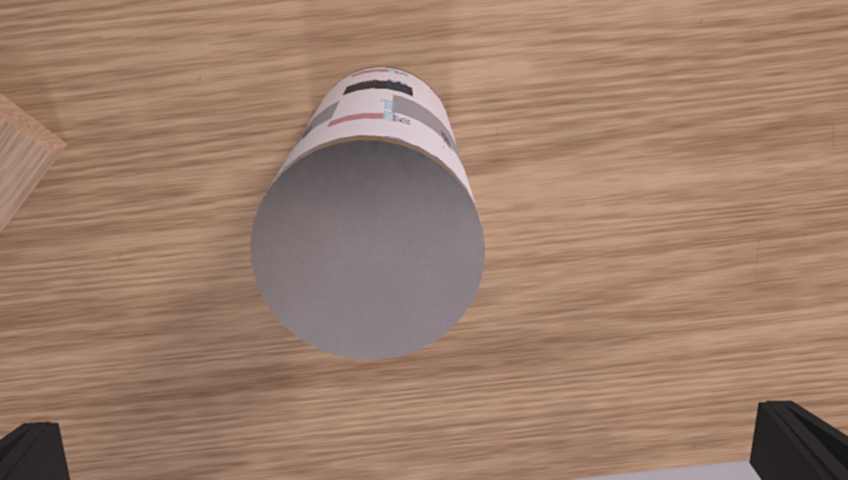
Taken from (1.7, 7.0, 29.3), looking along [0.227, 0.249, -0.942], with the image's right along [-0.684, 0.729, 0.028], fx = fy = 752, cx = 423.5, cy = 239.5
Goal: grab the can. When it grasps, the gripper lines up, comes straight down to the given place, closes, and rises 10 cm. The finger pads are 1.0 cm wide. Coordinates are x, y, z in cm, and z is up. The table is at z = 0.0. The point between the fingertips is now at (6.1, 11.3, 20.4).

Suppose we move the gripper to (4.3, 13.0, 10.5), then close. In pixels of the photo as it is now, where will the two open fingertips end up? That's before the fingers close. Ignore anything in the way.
(318, 217) and (682, 208)

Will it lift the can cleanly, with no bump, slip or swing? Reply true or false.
false
